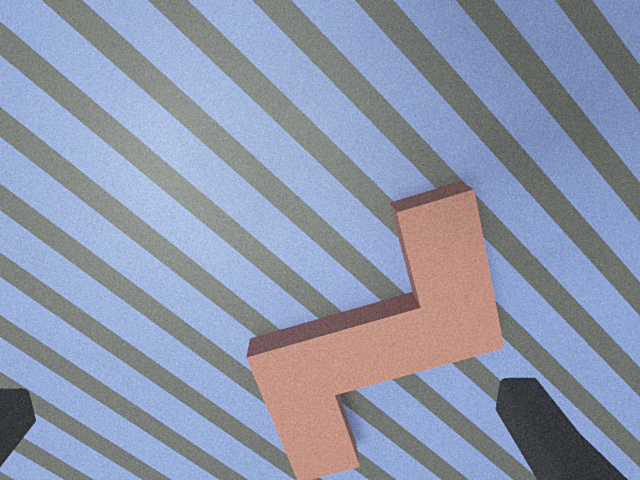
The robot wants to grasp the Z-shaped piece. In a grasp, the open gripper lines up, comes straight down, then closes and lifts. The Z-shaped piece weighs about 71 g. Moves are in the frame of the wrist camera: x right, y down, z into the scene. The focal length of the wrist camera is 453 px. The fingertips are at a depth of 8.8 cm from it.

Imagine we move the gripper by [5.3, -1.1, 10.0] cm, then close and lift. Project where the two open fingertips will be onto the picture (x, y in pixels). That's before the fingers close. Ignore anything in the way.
[316, 288] and [528, 286]

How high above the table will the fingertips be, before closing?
0.5 cm

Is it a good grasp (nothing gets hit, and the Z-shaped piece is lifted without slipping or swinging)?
Yes.

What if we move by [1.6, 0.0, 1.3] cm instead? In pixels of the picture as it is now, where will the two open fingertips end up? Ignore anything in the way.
[144, 382] and [542, 374]

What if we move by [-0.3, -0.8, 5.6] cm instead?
[137, 312] and [419, 308]
